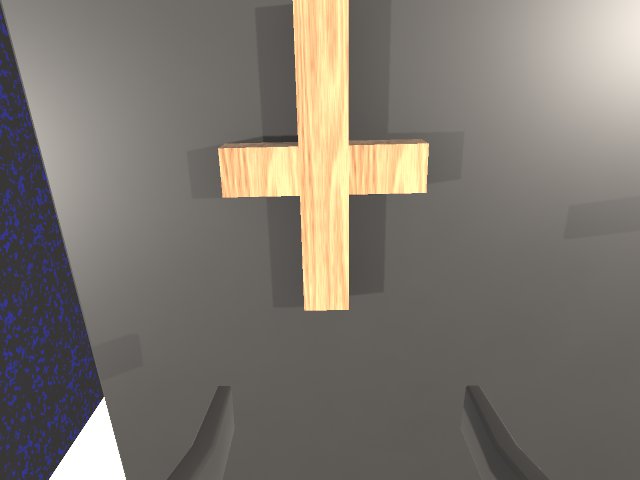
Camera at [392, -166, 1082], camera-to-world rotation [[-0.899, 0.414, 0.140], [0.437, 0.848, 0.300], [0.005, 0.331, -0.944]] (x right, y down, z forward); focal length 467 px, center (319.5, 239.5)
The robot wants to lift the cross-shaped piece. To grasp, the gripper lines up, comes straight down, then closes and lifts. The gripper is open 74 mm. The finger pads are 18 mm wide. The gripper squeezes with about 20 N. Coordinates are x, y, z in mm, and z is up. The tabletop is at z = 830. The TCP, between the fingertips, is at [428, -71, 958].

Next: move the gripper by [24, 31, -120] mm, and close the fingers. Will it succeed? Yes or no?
No

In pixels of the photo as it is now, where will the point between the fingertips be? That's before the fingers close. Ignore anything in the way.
[320, 325]

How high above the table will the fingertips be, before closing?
8 mm

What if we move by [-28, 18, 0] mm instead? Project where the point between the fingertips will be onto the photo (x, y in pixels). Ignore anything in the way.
[449, 418]

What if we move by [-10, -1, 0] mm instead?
[374, 394]

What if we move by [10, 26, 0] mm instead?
[353, 475]

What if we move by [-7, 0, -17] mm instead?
[363, 368]

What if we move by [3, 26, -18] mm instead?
[365, 430]

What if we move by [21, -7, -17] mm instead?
[285, 384]
